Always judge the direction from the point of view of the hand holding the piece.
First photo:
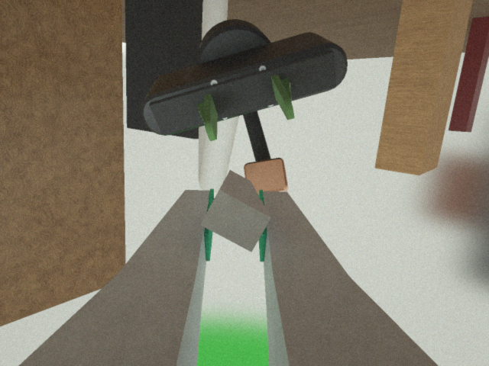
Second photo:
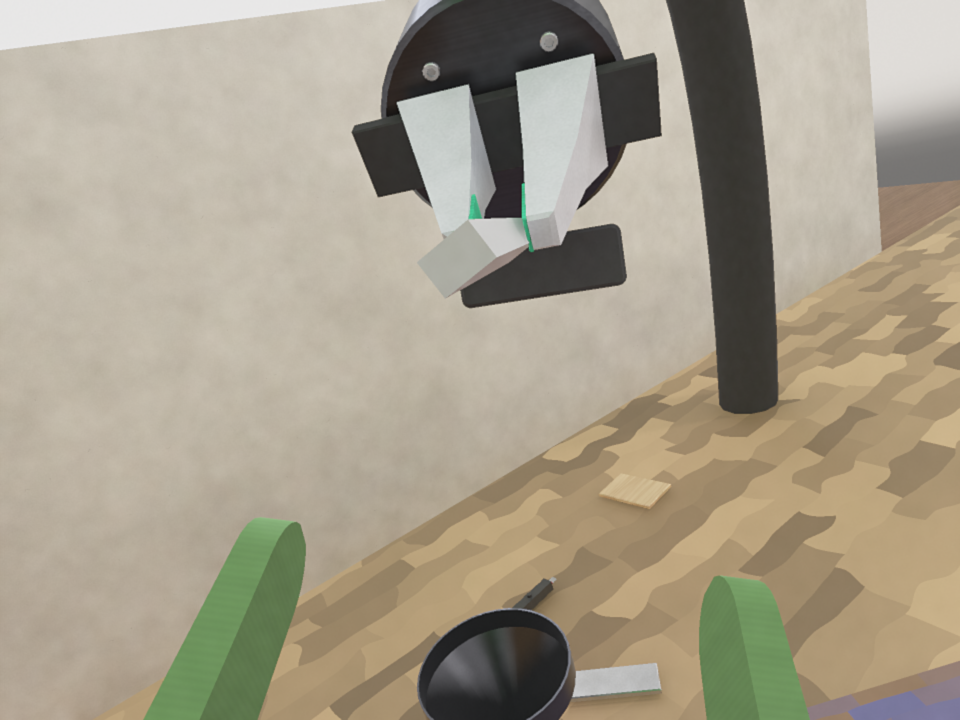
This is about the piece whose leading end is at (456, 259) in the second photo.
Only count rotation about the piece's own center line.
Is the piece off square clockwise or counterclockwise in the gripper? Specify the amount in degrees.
28° clockwise

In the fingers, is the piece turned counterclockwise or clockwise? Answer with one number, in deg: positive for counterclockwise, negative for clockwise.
-28
